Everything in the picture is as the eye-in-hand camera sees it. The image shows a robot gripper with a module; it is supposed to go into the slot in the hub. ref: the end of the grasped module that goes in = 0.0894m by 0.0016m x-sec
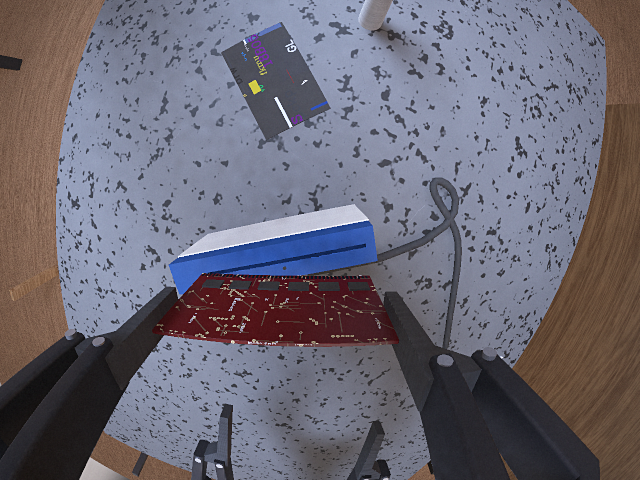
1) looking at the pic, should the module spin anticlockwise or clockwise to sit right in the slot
anticlockwise
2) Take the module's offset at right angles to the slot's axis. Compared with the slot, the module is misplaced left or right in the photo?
Right
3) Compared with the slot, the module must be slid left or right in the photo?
Left
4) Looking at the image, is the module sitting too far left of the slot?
No
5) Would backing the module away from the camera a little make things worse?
Yes
